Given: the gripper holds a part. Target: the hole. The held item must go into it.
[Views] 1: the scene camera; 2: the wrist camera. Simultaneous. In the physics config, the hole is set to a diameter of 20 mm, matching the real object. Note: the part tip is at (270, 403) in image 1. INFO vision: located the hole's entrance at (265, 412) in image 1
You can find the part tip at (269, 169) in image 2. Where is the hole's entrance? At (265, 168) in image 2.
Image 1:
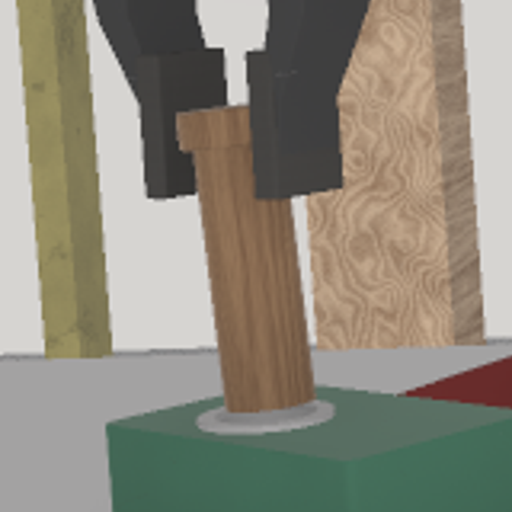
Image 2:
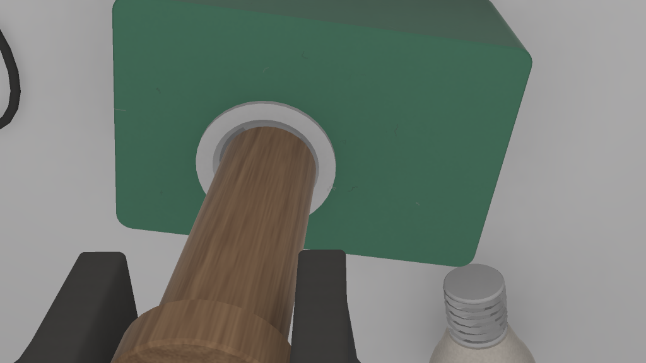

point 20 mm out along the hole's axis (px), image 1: (258, 320)
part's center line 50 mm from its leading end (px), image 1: (241, 172)
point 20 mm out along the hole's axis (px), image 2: (256, 219)
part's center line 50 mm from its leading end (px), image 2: (219, 336)
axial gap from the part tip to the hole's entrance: 1.9 mm
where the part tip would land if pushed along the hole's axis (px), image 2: (269, 164)
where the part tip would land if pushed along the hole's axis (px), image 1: (271, 412)
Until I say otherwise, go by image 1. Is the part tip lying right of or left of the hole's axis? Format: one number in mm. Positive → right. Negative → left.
1.2
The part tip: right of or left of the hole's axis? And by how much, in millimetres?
right, 1.2 mm
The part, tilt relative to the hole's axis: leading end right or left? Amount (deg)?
right, 2.8°
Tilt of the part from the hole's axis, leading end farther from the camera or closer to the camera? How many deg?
closer, 2.1°
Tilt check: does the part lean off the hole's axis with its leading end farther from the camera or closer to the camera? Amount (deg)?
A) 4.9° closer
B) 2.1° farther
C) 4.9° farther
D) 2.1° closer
D
